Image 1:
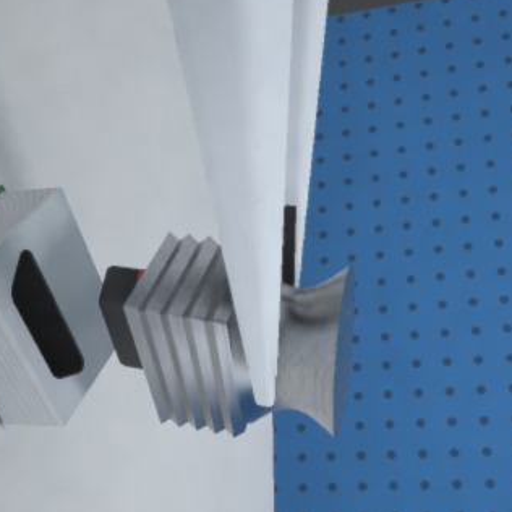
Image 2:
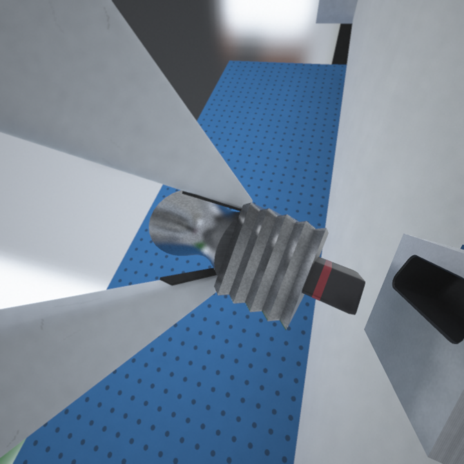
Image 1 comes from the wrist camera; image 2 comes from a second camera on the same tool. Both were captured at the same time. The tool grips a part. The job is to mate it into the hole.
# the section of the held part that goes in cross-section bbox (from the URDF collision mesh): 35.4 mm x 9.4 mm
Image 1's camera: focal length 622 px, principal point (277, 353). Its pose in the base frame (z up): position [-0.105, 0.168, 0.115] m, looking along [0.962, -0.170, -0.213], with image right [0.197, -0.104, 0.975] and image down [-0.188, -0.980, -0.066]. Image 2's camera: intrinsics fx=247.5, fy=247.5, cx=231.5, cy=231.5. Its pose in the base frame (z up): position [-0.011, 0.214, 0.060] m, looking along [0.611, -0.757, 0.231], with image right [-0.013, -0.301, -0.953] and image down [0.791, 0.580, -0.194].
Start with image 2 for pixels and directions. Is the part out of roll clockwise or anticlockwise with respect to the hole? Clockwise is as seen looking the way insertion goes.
anticlockwise
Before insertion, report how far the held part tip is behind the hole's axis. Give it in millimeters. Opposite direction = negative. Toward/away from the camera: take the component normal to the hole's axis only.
+8.7
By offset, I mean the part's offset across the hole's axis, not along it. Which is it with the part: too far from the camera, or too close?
Too far from the camera, 8.7 mm.
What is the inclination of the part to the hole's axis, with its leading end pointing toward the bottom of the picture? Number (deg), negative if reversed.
+4
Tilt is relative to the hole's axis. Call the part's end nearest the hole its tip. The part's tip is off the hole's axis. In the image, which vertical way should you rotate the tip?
Up
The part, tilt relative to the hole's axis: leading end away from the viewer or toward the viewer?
toward
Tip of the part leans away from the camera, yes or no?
No
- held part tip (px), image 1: (116, 324)
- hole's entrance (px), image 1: (47, 324)
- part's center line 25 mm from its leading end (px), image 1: (201, 337)
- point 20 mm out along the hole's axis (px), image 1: (113, 322)
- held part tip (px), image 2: (355, 289)
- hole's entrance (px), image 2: (424, 287)
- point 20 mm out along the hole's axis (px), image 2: (351, 264)
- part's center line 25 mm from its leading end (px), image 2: (283, 259)
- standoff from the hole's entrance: 14.3 mm
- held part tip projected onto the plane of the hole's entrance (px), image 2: (402, 304)
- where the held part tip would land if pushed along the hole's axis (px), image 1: (72, 324)
